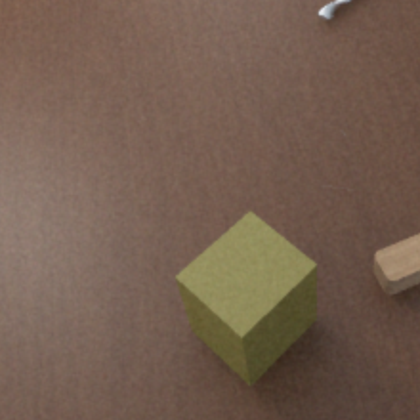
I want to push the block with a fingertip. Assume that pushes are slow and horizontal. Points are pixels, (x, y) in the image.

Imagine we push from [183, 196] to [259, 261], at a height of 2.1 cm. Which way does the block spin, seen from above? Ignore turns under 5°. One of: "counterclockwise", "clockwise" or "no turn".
clockwise
